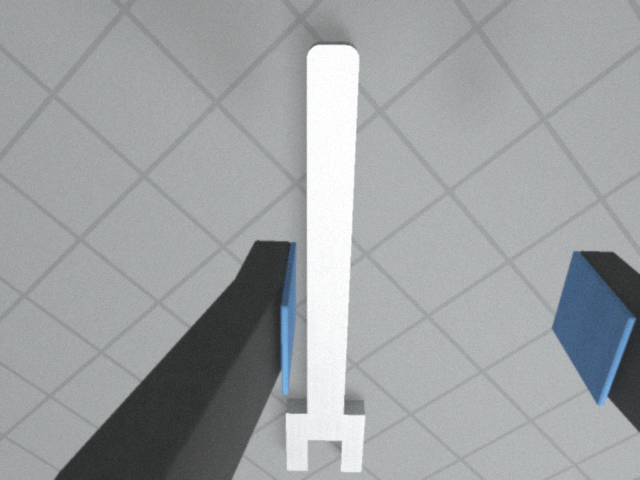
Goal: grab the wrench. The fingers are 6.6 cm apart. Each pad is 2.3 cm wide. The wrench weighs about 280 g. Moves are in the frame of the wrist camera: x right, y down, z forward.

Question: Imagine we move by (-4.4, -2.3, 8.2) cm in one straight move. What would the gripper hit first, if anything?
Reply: The table
